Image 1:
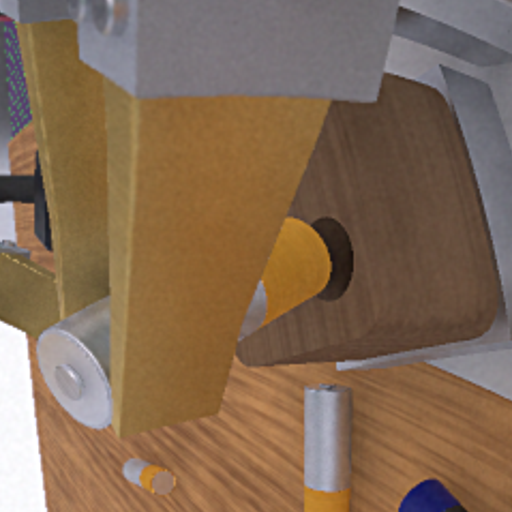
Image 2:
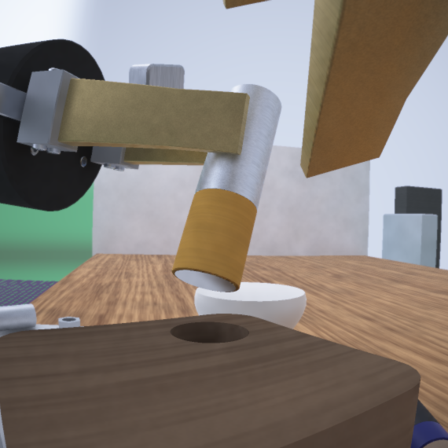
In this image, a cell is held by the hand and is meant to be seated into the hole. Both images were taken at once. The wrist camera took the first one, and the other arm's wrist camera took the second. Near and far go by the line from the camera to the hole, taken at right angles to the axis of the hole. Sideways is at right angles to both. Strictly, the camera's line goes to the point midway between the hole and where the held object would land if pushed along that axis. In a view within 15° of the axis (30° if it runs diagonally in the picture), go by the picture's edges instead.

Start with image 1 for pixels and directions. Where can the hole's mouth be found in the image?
[326, 259]

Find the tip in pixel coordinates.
[294, 257]

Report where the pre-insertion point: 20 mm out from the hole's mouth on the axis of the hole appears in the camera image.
[260, 257]

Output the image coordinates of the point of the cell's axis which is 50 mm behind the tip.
[150, 334]

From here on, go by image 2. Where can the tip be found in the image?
[205, 281]

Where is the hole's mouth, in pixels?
[209, 331]

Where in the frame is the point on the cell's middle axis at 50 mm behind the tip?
[241, 145]

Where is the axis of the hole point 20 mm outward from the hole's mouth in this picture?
[210, 263]

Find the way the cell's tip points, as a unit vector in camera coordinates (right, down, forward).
[-0.19, 0.90, -0.40]

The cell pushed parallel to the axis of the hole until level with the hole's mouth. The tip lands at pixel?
[204, 326]

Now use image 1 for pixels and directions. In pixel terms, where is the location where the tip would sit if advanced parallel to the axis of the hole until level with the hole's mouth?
[339, 259]

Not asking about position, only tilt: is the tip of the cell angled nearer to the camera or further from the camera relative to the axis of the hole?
further

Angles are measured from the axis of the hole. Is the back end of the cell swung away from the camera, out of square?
No

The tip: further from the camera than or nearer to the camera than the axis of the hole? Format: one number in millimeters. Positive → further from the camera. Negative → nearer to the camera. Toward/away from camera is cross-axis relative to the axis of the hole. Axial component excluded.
-5.8

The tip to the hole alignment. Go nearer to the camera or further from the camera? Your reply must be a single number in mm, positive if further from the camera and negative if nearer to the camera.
+5.8

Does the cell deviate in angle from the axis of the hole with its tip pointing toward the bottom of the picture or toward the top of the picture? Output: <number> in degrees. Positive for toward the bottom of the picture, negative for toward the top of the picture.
-18

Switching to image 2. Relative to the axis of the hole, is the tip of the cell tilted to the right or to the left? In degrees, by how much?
left, 13°

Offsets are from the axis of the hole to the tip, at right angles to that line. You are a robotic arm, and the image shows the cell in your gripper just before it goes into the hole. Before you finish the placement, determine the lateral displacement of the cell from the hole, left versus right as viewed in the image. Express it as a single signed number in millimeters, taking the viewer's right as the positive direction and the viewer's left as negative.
-1.4 mm

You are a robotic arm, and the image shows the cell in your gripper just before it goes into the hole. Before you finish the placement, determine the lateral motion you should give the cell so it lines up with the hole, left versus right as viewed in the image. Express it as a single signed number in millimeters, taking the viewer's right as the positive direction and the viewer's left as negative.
+1.4 mm
